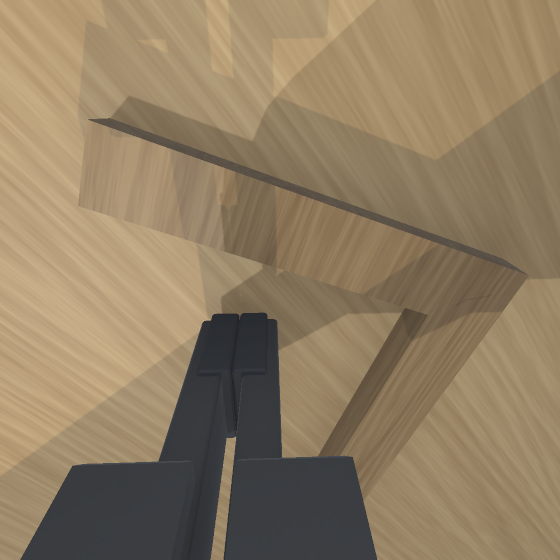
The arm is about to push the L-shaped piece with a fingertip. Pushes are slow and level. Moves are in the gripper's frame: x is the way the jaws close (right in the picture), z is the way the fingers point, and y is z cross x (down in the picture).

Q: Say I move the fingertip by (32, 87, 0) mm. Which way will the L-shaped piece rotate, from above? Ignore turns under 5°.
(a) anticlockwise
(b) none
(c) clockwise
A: a

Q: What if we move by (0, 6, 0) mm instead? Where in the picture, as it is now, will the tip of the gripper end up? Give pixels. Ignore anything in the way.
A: (243, 359)

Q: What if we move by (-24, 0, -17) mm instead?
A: (142, 385)

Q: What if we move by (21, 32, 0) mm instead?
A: (308, 418)

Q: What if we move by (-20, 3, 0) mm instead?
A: (177, 353)
